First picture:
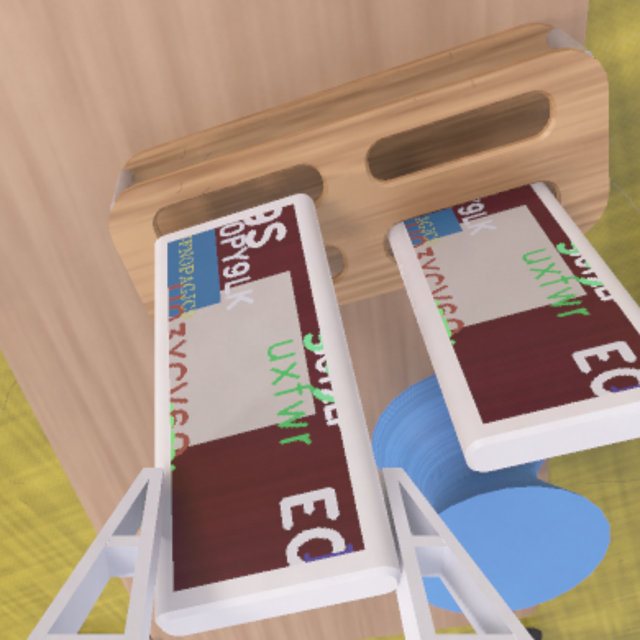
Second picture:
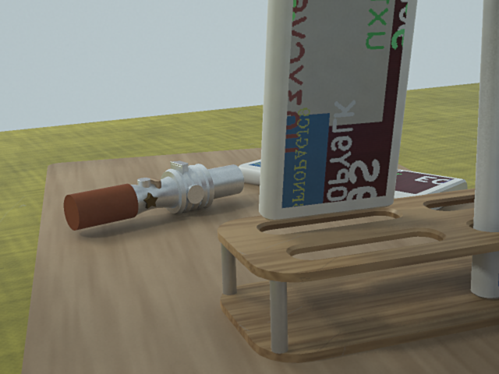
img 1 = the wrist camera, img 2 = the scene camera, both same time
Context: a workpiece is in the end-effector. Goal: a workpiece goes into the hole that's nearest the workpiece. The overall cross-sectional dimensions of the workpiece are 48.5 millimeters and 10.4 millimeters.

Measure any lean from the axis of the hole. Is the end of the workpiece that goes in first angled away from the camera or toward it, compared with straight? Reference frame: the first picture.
toward
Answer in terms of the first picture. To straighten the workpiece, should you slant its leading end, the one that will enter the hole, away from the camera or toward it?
away
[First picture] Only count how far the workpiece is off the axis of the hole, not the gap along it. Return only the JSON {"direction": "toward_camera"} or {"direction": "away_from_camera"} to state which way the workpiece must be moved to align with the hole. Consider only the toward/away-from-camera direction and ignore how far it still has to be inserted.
{"direction": "toward_camera"}
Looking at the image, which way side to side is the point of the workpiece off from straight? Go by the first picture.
Left
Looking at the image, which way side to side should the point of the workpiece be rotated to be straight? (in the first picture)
Right
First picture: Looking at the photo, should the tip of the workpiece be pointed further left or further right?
It should be pointed further right.
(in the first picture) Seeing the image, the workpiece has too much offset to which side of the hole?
The left
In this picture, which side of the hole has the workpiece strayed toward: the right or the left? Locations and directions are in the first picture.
It has strayed toward the left.
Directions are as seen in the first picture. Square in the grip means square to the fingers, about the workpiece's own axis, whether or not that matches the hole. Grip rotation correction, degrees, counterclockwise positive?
-17.4°
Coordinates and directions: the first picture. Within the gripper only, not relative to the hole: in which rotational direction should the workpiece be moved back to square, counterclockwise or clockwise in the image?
Clockwise
